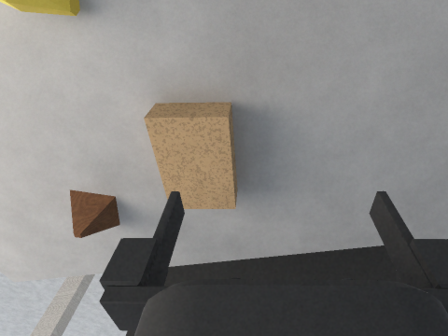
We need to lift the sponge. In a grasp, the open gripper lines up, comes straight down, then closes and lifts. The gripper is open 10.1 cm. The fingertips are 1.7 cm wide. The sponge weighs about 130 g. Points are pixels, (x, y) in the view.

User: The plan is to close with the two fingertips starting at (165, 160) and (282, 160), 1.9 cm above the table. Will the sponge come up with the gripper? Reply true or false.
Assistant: false
